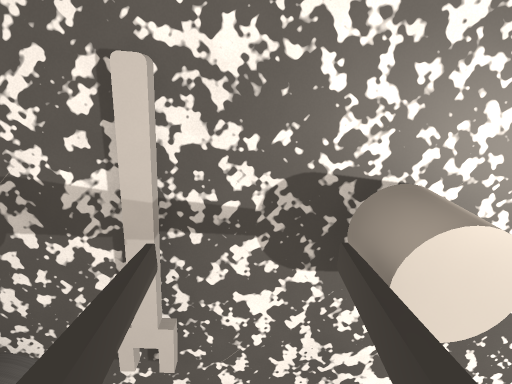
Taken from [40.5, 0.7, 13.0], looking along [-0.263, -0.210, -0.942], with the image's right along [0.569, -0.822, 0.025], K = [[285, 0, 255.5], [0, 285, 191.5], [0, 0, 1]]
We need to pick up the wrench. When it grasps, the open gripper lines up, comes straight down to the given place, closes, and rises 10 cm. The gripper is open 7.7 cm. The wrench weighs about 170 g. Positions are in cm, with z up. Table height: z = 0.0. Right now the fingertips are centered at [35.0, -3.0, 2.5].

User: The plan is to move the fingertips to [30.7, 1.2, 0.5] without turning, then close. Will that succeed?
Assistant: Yes

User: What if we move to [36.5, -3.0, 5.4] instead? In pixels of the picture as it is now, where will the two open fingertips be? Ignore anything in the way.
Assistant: [150, 273] and [394, 271]

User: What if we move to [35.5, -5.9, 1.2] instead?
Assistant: [222, 262] and [380, 261]

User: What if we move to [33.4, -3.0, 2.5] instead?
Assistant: [138, 282] and [315, 280]

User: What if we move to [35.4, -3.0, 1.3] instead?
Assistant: [168, 234] and [336, 234]

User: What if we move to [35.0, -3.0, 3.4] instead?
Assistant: [149, 268] and [345, 267]
